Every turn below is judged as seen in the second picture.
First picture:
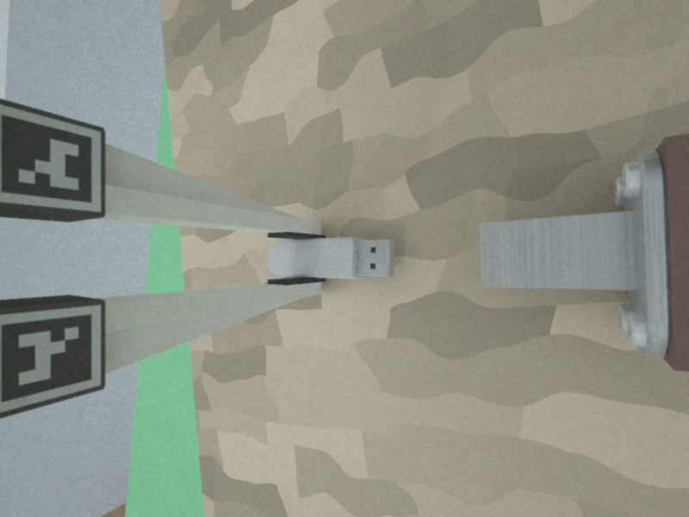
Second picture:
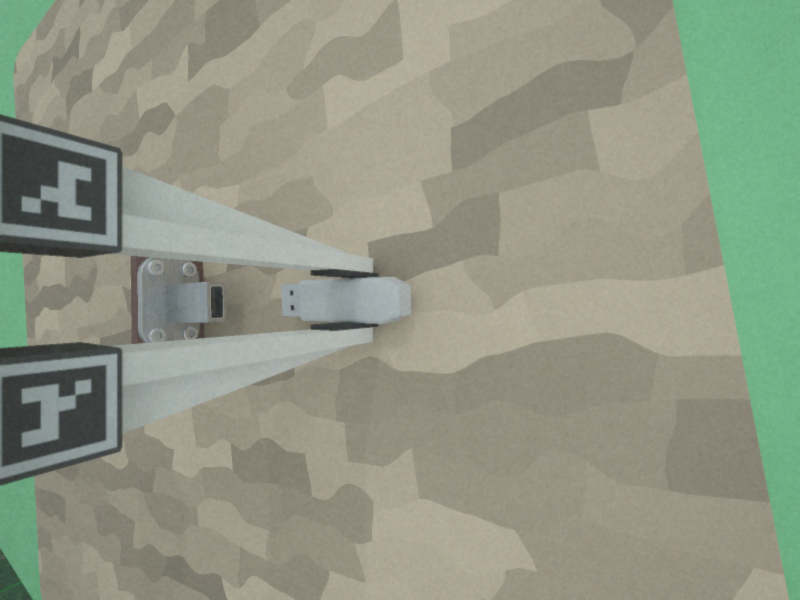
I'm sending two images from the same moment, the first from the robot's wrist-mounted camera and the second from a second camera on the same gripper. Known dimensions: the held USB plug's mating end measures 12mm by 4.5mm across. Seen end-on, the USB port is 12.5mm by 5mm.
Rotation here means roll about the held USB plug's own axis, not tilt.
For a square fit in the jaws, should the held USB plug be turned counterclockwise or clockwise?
Clockwise
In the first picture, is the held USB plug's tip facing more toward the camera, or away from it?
Toward
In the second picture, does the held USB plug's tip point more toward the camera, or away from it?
Away
